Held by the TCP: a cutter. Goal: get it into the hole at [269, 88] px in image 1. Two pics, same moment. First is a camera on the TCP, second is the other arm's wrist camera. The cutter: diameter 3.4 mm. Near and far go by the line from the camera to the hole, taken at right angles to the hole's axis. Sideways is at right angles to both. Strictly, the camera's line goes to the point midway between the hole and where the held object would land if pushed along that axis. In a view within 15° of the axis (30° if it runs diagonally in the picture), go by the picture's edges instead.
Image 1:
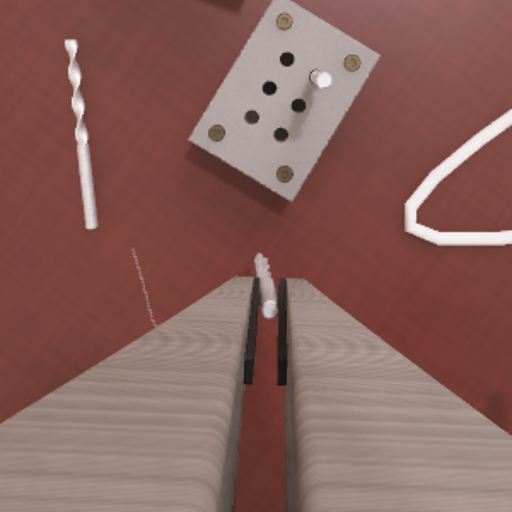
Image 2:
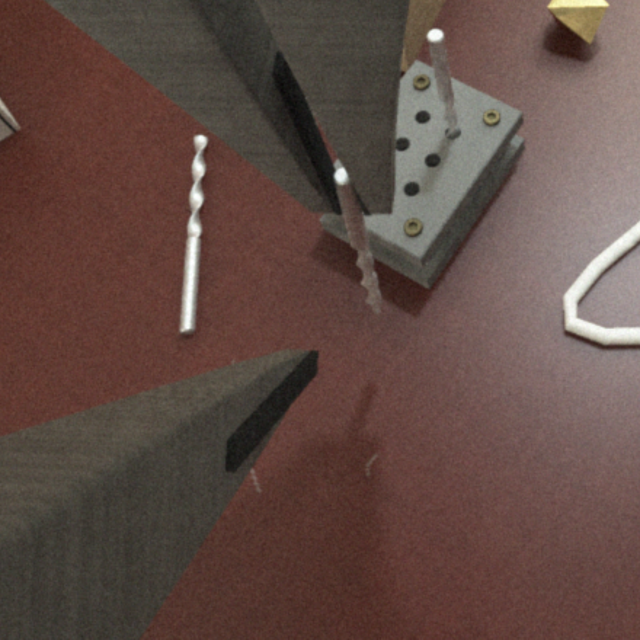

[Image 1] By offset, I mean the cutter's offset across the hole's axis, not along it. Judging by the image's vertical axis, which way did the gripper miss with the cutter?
Down
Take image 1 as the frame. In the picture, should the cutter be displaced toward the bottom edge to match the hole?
No
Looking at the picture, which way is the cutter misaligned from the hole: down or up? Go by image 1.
Down
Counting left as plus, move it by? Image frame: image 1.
-2 mm
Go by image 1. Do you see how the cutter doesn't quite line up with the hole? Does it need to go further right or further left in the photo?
It needs to go further right.
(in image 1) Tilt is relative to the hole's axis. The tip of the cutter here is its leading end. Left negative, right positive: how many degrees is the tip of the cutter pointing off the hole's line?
-3°
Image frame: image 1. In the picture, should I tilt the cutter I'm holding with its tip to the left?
No
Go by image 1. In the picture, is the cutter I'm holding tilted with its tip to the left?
Yes
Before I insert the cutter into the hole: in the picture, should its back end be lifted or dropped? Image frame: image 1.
Dropped
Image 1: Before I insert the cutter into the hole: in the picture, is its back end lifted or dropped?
Lifted
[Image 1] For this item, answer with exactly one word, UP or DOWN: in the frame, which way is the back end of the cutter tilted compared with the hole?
UP
